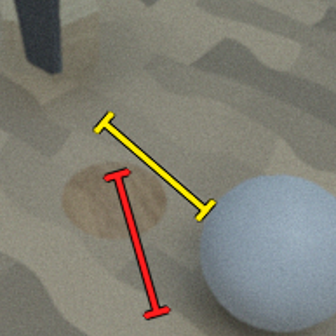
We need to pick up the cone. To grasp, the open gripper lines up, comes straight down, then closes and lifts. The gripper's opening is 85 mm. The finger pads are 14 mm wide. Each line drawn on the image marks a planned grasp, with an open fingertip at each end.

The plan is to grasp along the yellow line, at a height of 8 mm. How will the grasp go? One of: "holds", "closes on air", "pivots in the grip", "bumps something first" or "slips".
closes on air
